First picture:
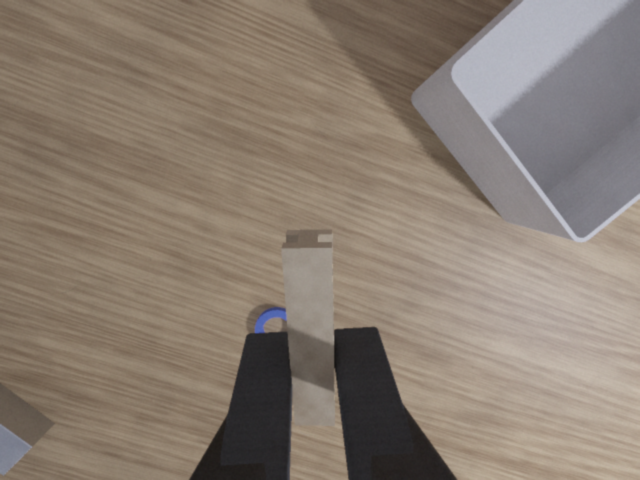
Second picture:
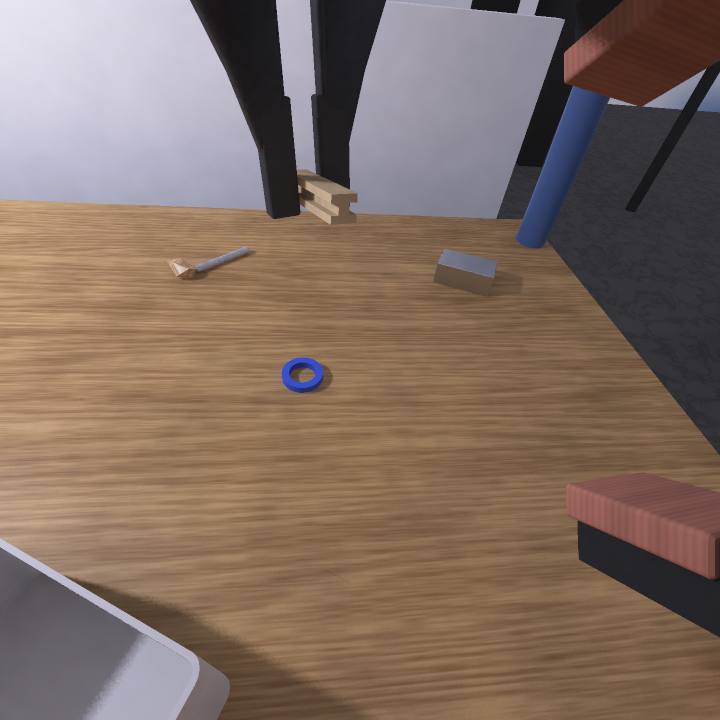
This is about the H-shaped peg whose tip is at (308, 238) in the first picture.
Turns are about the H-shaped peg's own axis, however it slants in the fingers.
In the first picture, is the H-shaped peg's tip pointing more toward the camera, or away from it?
toward
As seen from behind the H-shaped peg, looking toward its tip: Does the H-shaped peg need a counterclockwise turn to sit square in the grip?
no
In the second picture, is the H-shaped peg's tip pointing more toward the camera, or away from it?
toward
